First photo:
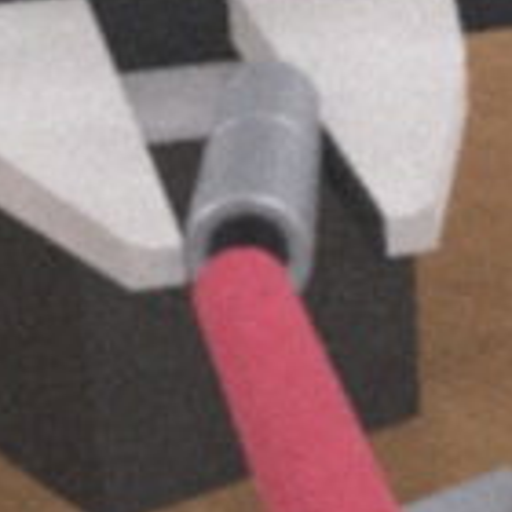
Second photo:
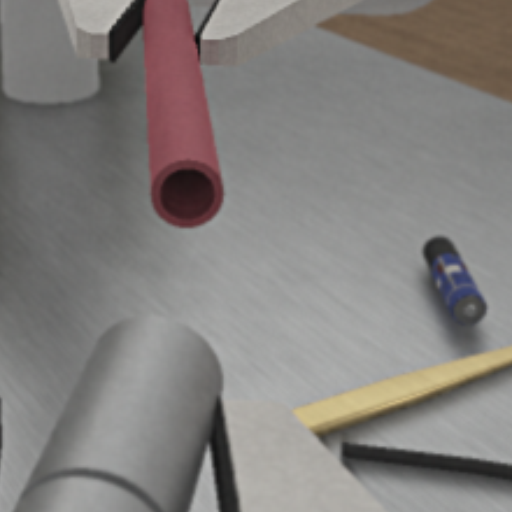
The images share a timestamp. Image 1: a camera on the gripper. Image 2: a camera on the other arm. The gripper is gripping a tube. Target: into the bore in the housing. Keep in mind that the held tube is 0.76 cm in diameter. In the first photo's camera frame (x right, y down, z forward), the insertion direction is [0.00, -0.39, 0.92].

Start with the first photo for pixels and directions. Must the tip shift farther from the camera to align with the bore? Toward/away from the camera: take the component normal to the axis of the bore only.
yes

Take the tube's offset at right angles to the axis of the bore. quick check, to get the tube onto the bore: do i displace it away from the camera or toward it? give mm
away from the camera, 7.0 mm

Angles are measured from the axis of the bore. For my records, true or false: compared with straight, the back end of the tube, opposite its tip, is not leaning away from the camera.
True

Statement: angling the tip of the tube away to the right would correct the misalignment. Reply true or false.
true
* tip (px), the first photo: (242, 293)
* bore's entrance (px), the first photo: (247, 257)
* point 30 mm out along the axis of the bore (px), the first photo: (225, 392)
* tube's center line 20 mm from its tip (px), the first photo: (283, 394)
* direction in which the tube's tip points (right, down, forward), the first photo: [-0.20, -0.37, 0.90]
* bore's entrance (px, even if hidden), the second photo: (156, 375)
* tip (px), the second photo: (187, 194)
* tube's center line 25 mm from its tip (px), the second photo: (178, 120)
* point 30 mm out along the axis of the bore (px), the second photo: (207, 241)
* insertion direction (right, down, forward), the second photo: [-0.23, 0.35, -0.91]
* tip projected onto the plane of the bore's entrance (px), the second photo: (137, 303)
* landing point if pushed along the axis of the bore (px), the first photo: (259, 185)

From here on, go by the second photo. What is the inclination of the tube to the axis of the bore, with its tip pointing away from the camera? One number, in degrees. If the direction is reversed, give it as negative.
-4

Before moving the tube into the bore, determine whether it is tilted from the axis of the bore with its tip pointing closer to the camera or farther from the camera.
closer

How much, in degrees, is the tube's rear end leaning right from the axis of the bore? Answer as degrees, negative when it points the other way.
-11

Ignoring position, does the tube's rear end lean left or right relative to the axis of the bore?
left
